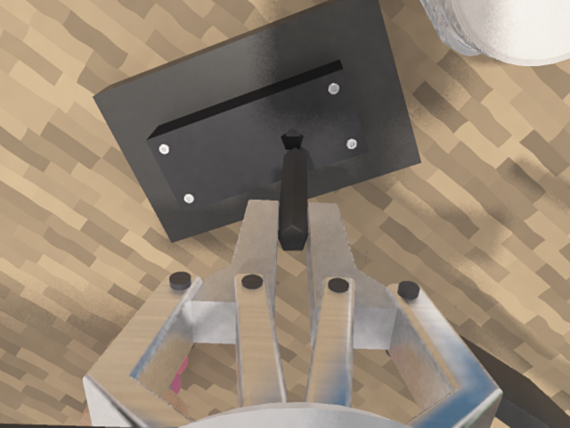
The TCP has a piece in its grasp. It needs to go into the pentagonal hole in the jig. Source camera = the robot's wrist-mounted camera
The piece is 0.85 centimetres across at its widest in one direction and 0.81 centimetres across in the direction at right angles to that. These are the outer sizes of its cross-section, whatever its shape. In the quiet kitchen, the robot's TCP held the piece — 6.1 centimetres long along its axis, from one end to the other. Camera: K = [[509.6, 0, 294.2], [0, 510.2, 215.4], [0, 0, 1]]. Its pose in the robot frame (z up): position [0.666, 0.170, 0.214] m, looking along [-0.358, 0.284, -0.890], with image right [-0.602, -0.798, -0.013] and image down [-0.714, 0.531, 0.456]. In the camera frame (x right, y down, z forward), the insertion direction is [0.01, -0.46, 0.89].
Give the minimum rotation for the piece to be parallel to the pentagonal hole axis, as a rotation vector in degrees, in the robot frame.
[0, 0, 0]

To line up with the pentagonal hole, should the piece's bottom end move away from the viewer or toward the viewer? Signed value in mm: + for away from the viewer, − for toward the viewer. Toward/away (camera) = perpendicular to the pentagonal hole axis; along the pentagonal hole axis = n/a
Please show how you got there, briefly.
Leading end at (295, 158), pentagonal hole at (292, 140)
Gap along the axis ≈ 10.5 mm
Pushed straight in, it lands at (295, 148)
Its miss has a component of 8.6 px away from the viewer
Scale that way ≈ 2.45 px/mm
Offset = 8.6 / 2.45 = 3.5 mm
Final answer: -3.5

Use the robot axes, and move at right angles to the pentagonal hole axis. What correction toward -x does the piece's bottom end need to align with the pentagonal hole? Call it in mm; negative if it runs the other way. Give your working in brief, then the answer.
Move to the right ≈ -1.4 mm, along [-0.63, -0.77, 0.00]
Move away from the viewer ≈ -3.5 mm, along [-0.77, 0.63, 0.00]
x: -1.4 × -0.63 + -3.5 × -0.77 = 3.6 mm
Final answer: -3.6

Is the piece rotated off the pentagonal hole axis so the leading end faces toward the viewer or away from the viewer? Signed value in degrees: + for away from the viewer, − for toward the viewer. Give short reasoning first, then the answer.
Leading end at (295, 158)
50 mm back along its center line: (293, 220)
If it were straight, that would be at (293, 220)
The difference has a component of 0.0 px toward the viewer
At about 3.1 px/mm, that's 0.0 / 3.1 = 0.0 mm
Its rear end leans asin(0.0 / 50) = 0° that way
Final answer: 0

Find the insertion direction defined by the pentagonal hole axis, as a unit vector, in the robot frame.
[0.00, 0.00, -1.00]

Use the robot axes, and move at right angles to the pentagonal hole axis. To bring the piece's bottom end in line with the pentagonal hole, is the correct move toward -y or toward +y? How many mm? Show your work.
Move to the right ≈ -1.4 mm, along [-0.63, -0.77, 0.00]
Move away from the viewer ≈ -3.5 mm, along [-0.77, 0.63, 0.00]
y: -1.4 × -0.77 + -3.5 × 0.63 = -1.1 mm
Final answer: 1.1 mm -y
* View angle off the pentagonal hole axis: 19 degrees
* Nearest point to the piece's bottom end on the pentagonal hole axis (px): (291, 149)
